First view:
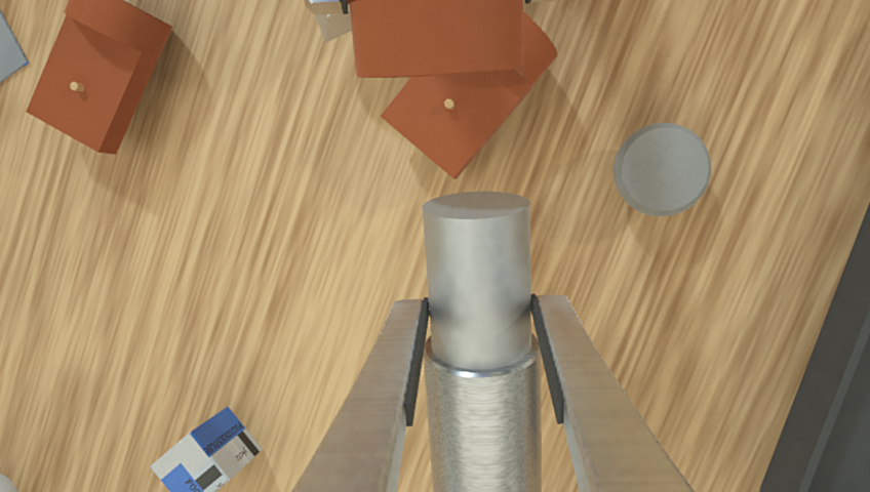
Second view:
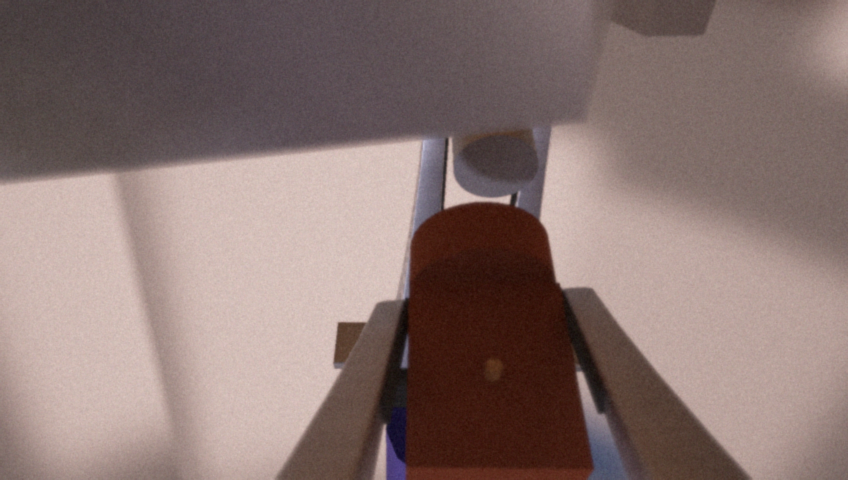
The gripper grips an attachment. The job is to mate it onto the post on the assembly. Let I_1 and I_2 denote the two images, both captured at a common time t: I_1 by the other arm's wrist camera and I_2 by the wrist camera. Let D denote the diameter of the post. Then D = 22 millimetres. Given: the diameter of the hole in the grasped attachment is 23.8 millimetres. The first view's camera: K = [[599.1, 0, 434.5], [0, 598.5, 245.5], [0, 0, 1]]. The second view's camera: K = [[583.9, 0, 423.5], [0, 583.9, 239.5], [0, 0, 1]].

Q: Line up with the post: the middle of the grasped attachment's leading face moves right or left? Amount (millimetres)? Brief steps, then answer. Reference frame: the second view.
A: Leading end at (478, 248), post at (495, 168)
Gap along the axis ≈ 26.4 mm
Pushed straight on, it lands at (472, 169)
Its miss has a component of 22.7 px left
Scale that way ≈ 3.9 px/mm
Offset = 22.7 / 3.9 = 5.8 mm
Final answer: right, 5.8 mm

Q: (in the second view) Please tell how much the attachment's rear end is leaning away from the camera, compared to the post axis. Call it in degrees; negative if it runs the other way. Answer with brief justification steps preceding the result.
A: Leading end at (478, 248)
50 mm back along its center line: (496, 470)
If it were straight, that would be at (496, 470)
The difference has a component of 0.0 px closer to the camera
At about 1.97 px/mm, that's 0.0 / 1.97 = 0.0 mm
Its rear end leans asin(0.0 / 50) = 0° that way
Final answer: 0

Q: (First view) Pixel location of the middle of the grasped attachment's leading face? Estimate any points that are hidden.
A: (439, 71)

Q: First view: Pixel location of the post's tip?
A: (475, 204)

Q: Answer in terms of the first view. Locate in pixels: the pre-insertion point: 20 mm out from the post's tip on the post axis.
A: (472, 104)

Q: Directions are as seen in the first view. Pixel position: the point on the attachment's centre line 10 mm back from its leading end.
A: (436, 15)

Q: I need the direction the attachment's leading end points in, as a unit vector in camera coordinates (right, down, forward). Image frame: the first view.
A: [0.06, 0.95, 0.32]

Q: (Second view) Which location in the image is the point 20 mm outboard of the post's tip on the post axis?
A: (502, 226)

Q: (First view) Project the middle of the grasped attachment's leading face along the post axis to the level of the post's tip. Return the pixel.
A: (447, 205)
